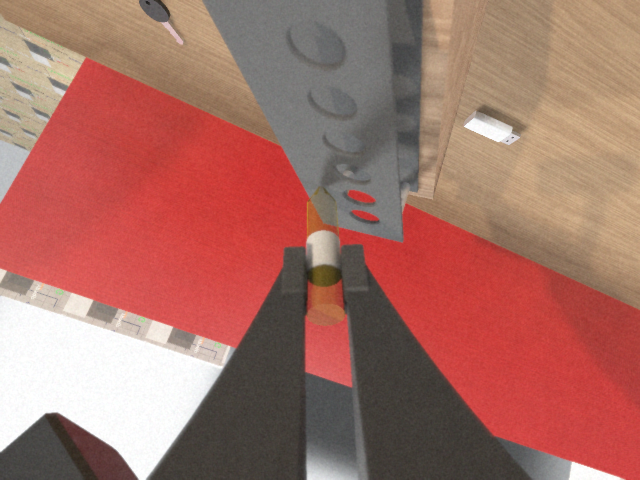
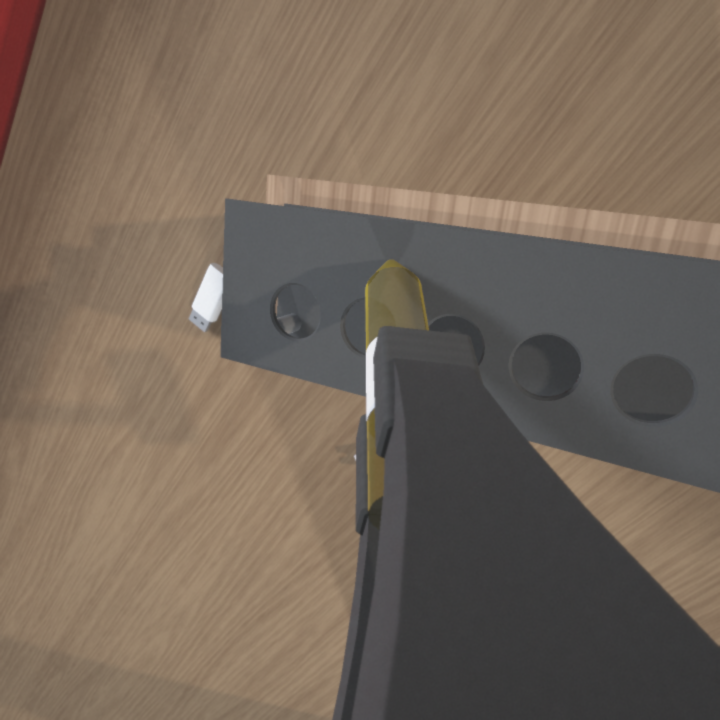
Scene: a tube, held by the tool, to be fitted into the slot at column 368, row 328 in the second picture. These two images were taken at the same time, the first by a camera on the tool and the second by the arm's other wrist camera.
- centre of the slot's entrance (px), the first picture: (359, 198)
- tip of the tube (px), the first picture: (321, 188)
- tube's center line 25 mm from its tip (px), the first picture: (323, 238)
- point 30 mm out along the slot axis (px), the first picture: (332, 278)
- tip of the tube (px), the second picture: (391, 265)
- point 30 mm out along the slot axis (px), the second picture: (292, 364)
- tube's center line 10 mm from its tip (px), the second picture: (393, 294)
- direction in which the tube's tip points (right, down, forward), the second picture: [0.00, -0.66, 0.75]
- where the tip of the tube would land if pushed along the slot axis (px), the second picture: (392, 264)
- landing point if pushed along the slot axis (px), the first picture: (321, 186)
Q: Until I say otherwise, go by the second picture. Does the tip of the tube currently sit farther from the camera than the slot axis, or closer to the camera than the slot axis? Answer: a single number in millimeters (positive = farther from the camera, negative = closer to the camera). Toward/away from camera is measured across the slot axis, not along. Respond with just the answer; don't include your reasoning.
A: -9
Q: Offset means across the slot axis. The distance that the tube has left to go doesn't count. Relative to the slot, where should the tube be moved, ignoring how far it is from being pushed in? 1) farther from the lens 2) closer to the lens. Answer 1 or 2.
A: 1
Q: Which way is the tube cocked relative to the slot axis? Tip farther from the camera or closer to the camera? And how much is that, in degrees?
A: 11.8° farther
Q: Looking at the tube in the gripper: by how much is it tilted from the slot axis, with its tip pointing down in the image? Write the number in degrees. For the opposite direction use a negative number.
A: -33.0
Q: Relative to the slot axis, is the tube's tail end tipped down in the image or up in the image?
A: down
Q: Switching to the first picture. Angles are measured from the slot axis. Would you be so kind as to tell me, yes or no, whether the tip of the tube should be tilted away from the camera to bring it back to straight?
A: No
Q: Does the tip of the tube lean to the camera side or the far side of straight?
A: It leans to the far side, by 31.7°.
